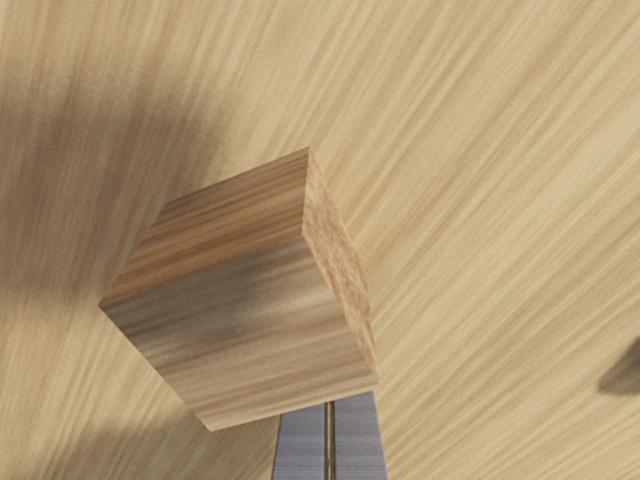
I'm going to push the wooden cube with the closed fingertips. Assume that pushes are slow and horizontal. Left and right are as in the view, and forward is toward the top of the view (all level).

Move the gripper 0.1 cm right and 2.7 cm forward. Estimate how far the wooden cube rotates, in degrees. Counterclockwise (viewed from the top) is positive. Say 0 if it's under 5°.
15
